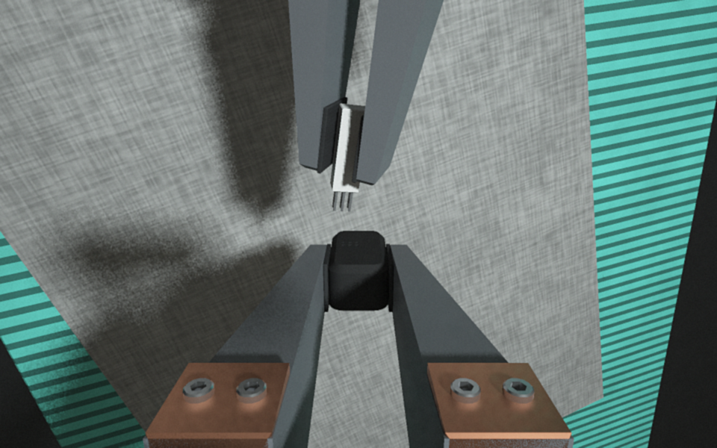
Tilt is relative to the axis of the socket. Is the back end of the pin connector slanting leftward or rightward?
It slants rightward.

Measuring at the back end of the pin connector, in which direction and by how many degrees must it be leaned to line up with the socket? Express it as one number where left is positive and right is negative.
+8°

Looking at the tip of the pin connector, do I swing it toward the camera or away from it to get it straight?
Toward

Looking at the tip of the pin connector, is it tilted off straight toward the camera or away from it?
Away

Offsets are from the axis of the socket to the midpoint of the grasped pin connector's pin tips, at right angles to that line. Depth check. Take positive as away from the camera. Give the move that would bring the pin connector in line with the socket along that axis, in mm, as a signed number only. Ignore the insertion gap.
+4.1

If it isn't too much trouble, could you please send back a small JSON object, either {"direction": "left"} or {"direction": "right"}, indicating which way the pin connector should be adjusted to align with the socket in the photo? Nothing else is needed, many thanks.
{"direction": "right"}

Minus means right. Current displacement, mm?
3.0 mm

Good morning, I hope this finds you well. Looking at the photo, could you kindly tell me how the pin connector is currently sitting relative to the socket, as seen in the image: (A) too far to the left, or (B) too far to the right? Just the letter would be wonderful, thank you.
A

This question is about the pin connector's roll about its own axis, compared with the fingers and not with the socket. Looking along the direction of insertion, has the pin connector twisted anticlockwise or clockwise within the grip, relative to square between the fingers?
anticlockwise

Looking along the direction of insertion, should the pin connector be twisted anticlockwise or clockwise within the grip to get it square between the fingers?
clockwise
